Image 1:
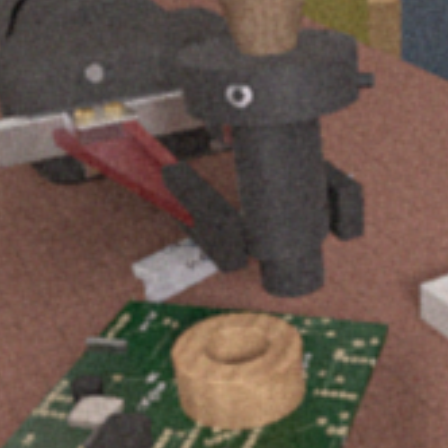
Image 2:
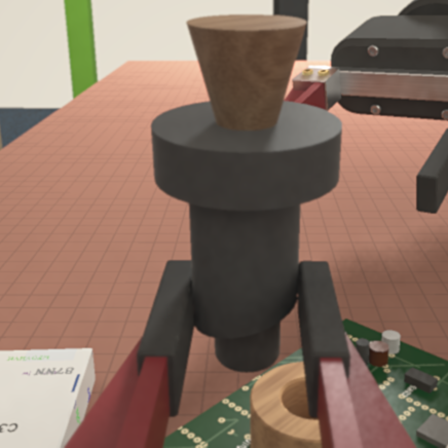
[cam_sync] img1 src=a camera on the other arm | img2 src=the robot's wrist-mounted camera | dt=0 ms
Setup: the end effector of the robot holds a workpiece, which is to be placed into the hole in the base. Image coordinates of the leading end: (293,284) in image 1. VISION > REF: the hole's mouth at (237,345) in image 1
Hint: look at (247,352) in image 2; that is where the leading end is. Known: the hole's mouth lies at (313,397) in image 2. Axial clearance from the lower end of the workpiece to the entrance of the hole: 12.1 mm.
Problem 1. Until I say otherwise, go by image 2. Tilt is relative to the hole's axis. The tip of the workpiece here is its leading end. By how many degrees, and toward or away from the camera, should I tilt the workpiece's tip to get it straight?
3 degrees, toward the camera.

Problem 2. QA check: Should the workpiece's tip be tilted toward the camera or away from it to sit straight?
The tip should be tilted 3° toward the camera.

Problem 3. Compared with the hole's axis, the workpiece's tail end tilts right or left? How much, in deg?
0°

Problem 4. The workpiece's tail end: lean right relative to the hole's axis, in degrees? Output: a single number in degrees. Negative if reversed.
0

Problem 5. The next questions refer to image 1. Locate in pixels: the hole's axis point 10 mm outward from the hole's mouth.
(232,309)

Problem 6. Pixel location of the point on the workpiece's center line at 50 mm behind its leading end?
(270,74)

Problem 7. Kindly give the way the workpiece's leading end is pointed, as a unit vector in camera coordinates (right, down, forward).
[0.06, 0.87, 0.48]

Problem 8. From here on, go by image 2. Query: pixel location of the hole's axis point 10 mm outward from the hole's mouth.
(314,361)

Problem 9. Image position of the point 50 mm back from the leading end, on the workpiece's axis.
(246,149)

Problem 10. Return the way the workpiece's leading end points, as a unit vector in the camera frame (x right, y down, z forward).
[0.00, 0.92, 0.39]

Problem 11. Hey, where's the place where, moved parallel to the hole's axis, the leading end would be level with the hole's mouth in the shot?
(247,396)

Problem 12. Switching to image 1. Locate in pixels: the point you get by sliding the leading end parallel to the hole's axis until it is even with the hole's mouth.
(297,326)

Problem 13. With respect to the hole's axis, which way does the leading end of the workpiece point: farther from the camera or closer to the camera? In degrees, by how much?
closer, 3°

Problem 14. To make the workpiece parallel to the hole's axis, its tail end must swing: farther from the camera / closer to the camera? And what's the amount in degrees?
closer, 3°

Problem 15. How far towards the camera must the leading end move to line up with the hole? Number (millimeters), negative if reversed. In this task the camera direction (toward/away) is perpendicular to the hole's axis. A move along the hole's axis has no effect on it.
5.4
